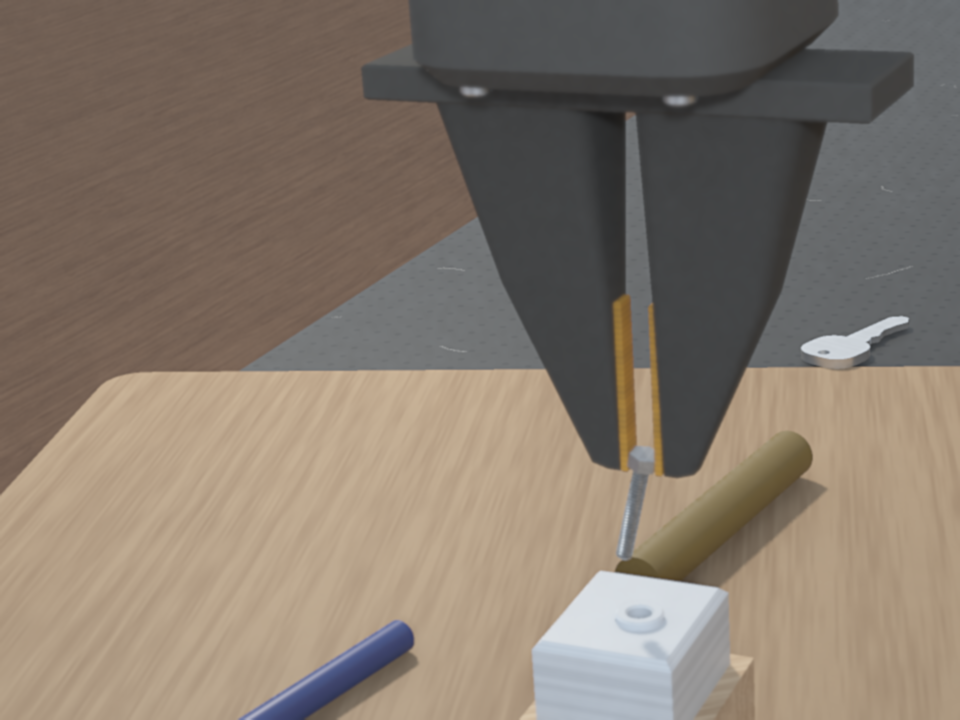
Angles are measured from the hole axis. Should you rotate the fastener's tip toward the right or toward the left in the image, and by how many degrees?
Toward the right, 12°

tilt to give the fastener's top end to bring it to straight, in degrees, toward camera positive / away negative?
-8°

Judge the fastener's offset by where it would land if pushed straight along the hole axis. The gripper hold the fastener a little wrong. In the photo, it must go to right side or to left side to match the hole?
Right side

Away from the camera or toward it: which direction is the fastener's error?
Away from the camera.
